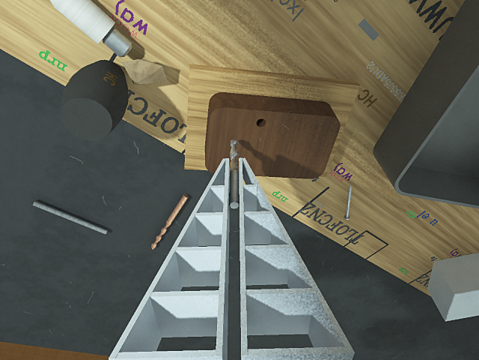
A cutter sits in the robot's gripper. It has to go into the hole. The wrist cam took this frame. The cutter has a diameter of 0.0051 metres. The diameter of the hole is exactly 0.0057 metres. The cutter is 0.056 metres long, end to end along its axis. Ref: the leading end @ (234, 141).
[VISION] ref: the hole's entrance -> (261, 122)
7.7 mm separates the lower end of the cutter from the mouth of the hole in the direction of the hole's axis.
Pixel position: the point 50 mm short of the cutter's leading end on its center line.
(234, 196)
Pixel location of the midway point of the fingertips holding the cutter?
(234, 167)
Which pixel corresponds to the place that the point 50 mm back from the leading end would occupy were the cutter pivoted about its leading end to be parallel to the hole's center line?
(242, 200)
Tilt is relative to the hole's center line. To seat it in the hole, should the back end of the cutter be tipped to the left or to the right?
right
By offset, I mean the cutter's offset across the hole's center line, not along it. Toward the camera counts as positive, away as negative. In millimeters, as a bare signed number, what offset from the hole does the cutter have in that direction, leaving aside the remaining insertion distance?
-4.3
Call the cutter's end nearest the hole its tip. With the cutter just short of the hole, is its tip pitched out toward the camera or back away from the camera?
Back away from the camera
